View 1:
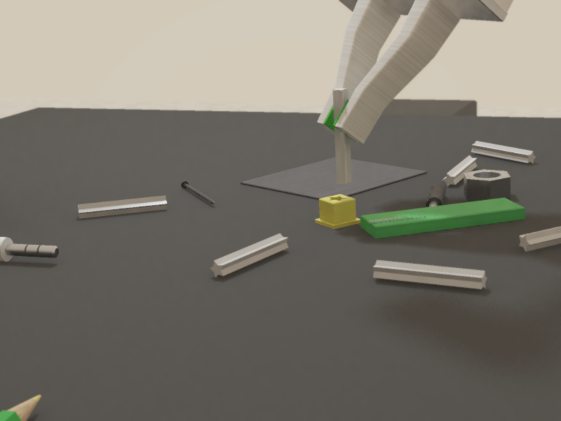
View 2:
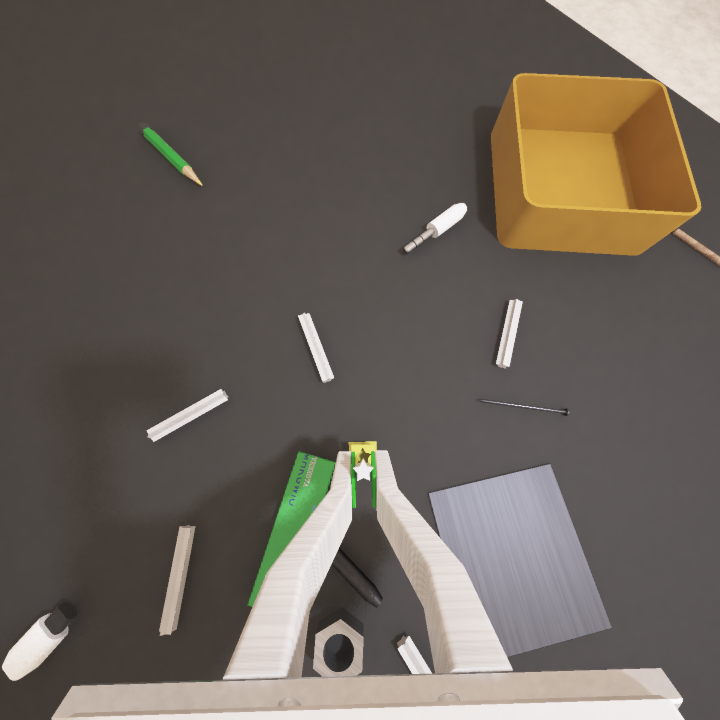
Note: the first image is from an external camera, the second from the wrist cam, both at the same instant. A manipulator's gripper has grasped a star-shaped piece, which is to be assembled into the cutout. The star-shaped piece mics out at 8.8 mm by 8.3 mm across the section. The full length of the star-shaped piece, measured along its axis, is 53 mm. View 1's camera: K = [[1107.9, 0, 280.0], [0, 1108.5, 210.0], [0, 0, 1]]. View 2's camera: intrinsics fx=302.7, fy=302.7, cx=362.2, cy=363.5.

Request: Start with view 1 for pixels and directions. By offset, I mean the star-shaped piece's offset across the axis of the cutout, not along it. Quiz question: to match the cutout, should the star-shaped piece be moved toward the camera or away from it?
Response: Toward it
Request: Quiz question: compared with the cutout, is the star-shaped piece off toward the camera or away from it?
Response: Away from it
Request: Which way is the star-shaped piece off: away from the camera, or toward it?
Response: away
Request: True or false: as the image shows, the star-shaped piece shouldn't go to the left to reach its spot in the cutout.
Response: False
